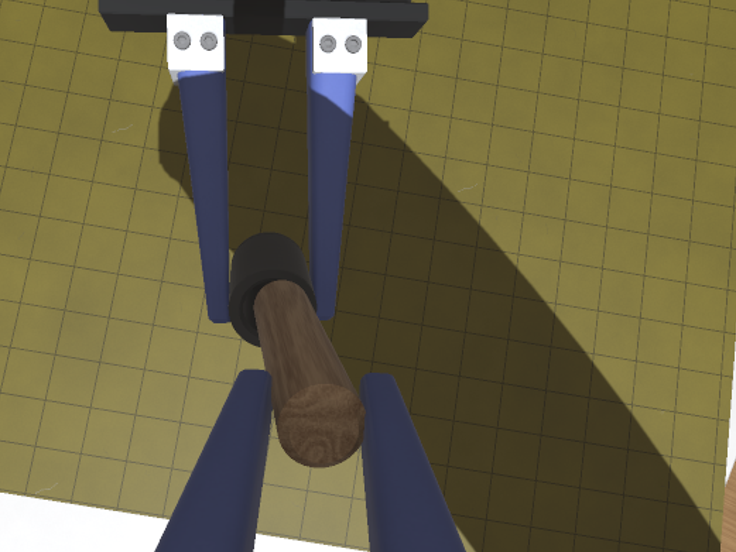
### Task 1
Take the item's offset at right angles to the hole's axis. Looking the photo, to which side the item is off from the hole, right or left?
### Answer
Right

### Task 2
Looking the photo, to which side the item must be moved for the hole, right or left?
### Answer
Left

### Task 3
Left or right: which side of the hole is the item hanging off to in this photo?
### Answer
right

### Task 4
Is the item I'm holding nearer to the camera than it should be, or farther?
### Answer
It's nearer than it should be.

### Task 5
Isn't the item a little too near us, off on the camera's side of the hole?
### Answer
Yes

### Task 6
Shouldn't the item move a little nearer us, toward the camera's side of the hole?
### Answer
No

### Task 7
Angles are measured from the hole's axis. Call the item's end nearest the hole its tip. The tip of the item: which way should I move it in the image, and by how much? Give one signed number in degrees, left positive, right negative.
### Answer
-3°

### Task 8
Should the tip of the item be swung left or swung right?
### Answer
It should be swung right.

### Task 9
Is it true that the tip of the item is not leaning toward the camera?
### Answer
Yes
